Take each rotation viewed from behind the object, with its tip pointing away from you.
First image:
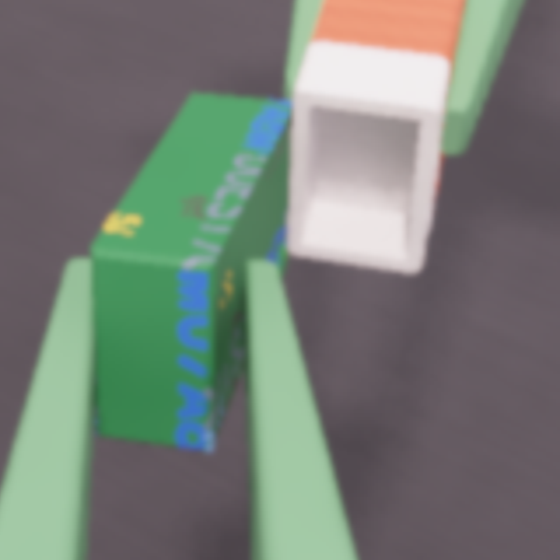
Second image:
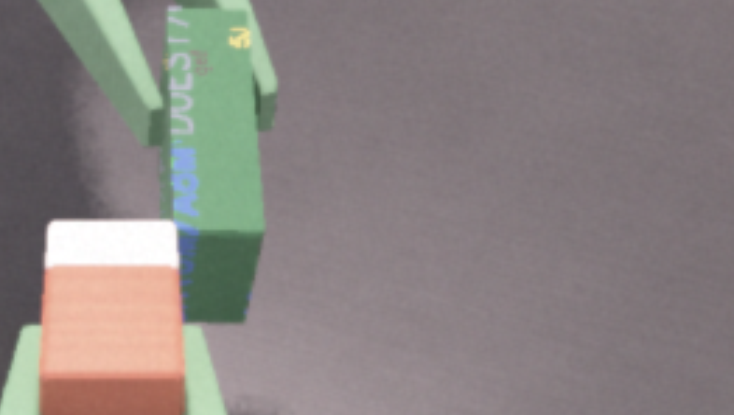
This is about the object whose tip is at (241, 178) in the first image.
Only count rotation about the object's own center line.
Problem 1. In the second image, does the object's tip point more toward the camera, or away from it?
toward
